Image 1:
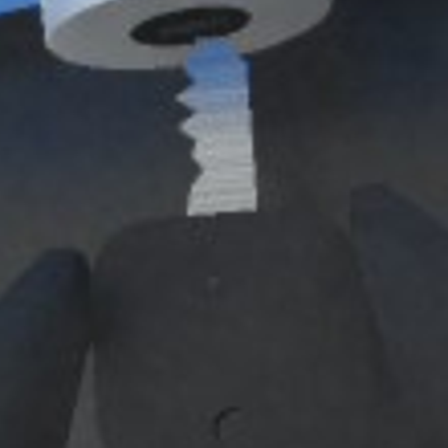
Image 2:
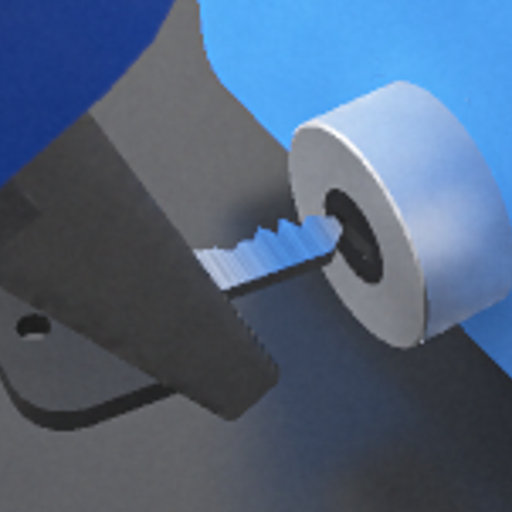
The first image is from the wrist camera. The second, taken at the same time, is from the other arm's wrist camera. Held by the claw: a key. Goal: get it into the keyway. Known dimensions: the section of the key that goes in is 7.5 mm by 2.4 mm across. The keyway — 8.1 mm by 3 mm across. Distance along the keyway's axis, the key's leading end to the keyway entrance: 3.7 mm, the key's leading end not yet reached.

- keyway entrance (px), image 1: (190,26)
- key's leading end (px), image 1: (208,42)
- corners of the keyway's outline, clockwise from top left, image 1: (151,30), (224,15), (229,23), (157,37)
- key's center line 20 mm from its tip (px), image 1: (221,230)
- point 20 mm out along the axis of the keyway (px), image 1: (218,206)
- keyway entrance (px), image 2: (353,236)
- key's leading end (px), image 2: (338,229)
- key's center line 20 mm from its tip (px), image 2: (191,281)
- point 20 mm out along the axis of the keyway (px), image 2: (217,303)
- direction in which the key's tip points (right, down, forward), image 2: [0.87, -0.28, 0.41]
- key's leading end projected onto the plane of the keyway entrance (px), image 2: (362,217)
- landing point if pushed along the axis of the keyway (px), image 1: (203,9)

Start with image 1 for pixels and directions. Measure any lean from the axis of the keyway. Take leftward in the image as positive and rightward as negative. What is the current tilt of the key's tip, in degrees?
-5°

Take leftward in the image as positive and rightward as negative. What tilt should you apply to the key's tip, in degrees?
5°

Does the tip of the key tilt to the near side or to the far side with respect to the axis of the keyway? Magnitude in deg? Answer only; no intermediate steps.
far side, 4°

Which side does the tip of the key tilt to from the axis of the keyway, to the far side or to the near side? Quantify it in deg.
far side, 4°

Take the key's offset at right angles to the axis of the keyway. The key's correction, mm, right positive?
-2 mm

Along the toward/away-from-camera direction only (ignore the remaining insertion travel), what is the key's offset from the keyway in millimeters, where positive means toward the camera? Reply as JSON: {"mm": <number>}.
{"mm": 6}

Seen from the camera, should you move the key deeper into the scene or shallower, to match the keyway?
Deeper

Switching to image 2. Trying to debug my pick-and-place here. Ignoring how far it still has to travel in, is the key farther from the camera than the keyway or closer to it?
Closer
